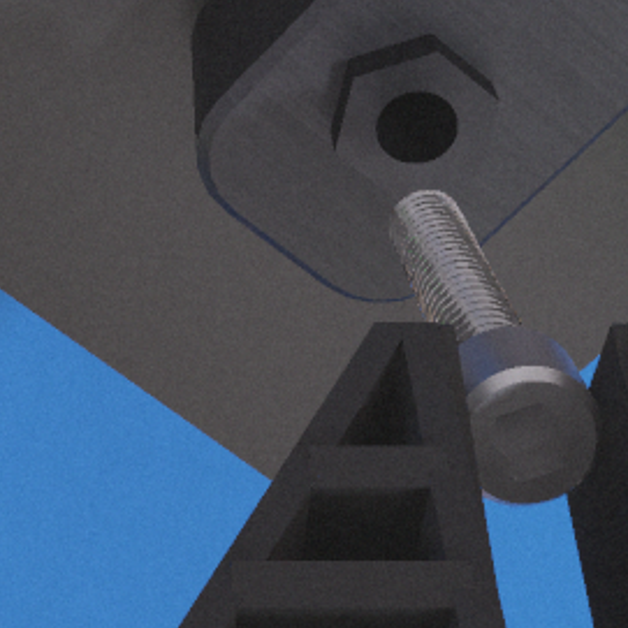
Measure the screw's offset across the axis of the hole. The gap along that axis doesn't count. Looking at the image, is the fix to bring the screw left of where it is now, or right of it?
The fix is to bring it right.
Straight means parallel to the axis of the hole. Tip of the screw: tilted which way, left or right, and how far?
5° to the left
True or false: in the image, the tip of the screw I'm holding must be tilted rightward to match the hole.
True
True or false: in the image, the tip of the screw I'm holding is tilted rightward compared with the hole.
False
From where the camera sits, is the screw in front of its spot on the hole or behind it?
behind
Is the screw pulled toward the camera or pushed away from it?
pushed
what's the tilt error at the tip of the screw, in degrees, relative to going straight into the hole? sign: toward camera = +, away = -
-7°
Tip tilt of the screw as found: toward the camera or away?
As found, the tip is tilted 7° away from the camera.
